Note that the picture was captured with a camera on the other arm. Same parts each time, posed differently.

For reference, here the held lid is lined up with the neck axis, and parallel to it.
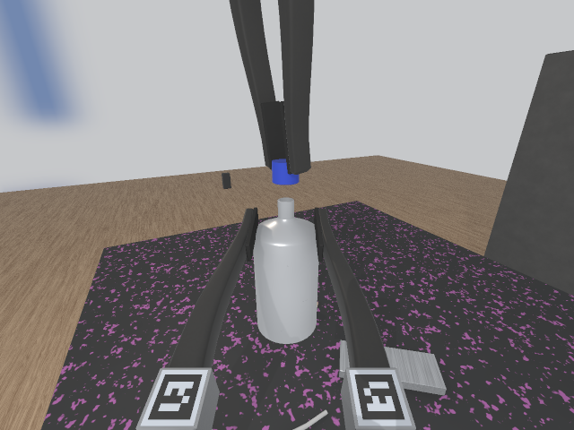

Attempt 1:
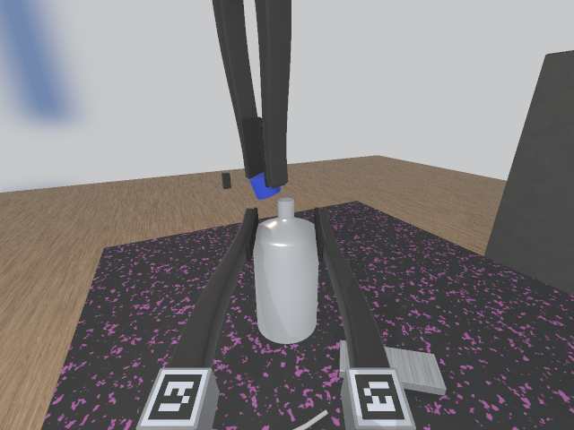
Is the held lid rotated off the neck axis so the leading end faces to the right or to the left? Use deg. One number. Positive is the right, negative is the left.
20.1
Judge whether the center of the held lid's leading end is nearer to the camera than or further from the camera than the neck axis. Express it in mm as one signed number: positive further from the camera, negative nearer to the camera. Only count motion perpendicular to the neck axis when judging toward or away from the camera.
3.9
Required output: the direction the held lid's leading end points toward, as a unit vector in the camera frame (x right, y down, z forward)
[0.34, 0.88, 0.33]
